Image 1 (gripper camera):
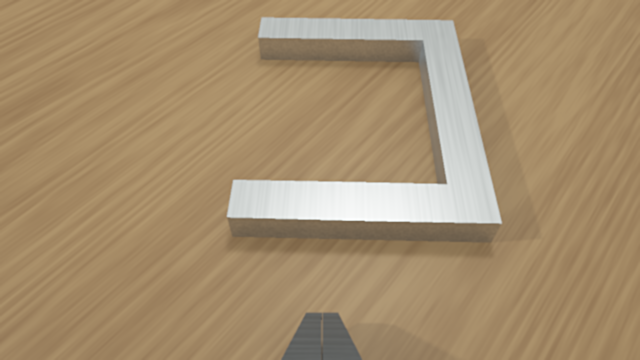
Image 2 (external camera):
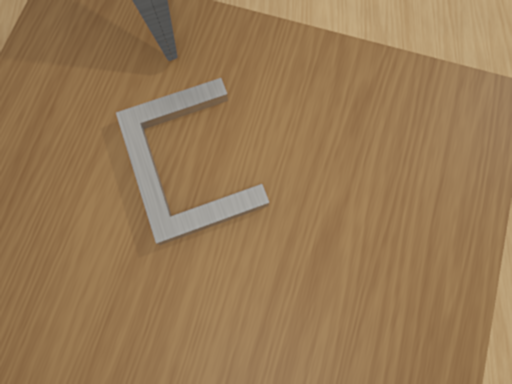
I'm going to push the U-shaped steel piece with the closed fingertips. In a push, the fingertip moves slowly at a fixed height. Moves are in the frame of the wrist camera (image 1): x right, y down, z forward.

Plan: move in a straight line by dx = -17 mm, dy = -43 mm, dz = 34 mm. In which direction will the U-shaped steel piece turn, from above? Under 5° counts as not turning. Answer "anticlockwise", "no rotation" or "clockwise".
clockwise
